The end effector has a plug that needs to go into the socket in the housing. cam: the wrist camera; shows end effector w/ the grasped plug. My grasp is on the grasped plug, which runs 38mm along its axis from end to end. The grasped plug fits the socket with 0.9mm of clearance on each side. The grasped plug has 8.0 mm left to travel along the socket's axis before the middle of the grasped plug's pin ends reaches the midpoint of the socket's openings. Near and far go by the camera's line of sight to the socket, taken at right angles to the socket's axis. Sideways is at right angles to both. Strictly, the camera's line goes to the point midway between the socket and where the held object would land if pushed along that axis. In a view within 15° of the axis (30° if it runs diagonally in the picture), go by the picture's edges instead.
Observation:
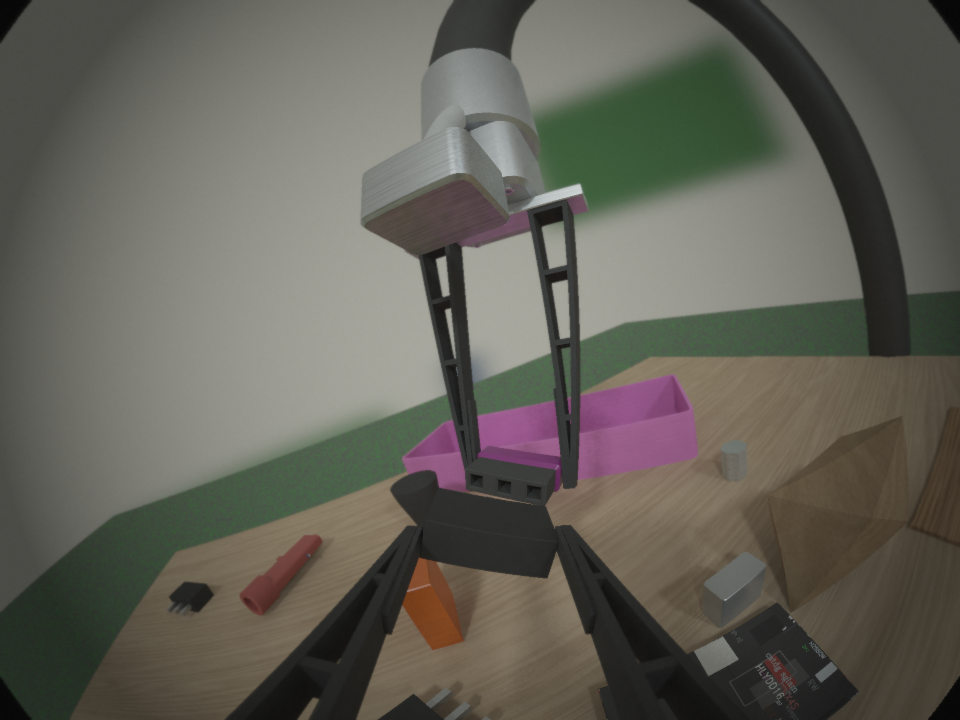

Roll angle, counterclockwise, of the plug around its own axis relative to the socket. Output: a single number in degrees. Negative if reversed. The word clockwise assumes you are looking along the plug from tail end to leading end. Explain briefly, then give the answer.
Across its leading end, its midline runs from [452, 494] to [524, 507]
Matched to the socket, that would run from [451, 500] to [525, 501]
So it's rolled about 10° clockwise
So: -10

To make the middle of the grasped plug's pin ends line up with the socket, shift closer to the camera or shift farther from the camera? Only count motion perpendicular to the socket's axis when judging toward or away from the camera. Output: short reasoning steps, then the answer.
Leading end at [488, 501], socket at [503, 487]
Gap along the axis ≈ 8.0 mm
Pushed straight in, it lands at [497, 491]
Its miss has a component of 6.8 px farther from the camera
Scale that way ≈ 2.04 px/mm
Offset = 6.8 / 2.04 = 3.3 mm
So: Closer

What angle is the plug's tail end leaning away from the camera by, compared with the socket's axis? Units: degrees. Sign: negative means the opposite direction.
-22

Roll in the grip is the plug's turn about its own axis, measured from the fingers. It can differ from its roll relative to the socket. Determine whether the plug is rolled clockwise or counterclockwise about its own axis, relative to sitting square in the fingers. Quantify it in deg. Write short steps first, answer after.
Across its leading end, its midline runs from [452, 494] to [524, 507]
Square in the fingers, that would run from [451, 501] to [525, 500]
So it's rolled about 11° clockwise
So: Clockwise, 11°

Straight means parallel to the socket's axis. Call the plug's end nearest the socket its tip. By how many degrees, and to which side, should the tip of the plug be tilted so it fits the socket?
15° to the right

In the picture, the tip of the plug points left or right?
left
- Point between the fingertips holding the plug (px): [488, 536]
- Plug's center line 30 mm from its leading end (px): [488, 539]
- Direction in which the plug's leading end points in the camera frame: [0.02, 0.00, 1.00]
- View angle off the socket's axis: 37°
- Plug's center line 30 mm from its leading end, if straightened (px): [446, 545]
